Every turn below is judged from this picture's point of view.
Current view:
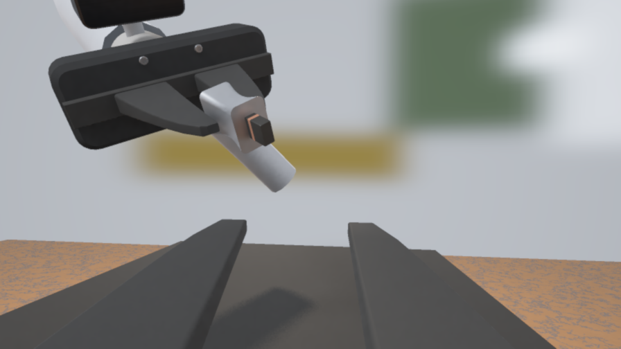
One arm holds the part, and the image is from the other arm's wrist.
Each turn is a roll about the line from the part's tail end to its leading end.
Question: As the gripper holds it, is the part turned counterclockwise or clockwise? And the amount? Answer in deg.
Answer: 5 degrees counterclockwise
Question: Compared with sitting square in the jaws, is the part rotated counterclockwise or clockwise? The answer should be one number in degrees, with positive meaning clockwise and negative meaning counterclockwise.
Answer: -5
